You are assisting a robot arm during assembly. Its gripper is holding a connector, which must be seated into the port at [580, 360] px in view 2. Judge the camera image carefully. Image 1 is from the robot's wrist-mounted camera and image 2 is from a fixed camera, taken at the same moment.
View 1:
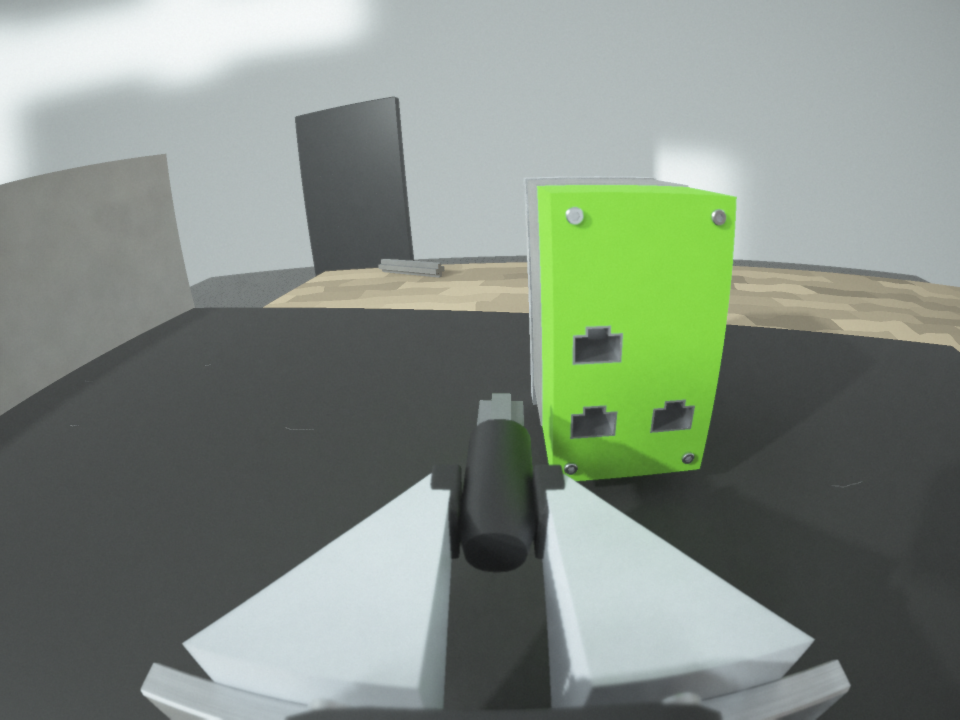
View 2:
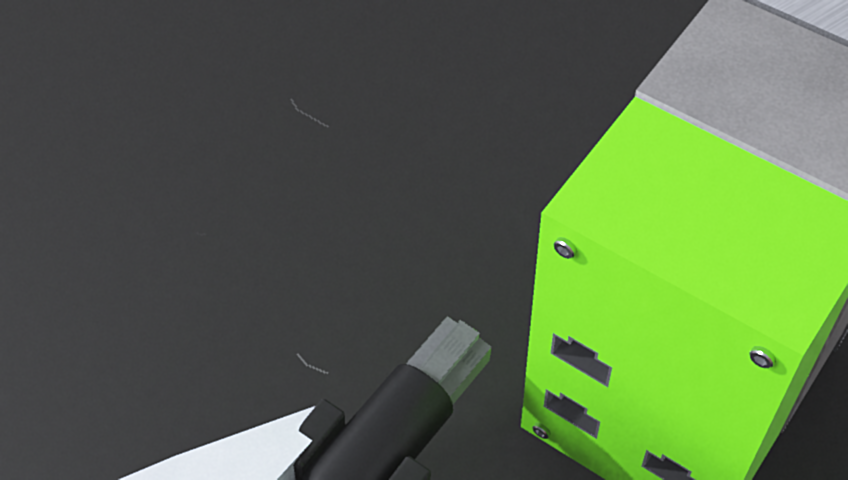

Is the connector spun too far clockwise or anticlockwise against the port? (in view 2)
clockwise
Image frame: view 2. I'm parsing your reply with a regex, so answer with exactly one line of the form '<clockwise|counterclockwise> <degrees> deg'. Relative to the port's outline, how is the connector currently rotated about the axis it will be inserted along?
clockwise 4 deg
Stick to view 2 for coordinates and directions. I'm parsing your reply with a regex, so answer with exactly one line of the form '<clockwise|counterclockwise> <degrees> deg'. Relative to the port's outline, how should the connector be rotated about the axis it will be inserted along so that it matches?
counterclockwise 4 deg
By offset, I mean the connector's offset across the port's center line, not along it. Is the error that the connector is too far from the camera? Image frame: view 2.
Yes
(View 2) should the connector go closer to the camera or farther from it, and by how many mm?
closer to the camera, 22.9 mm
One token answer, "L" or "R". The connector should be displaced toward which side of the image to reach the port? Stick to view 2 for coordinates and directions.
R
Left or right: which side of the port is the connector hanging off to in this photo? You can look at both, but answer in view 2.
left
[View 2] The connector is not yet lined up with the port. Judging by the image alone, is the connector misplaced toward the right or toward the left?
Toward the left
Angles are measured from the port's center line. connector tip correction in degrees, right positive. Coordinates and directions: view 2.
-2
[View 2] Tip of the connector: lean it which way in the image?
Left
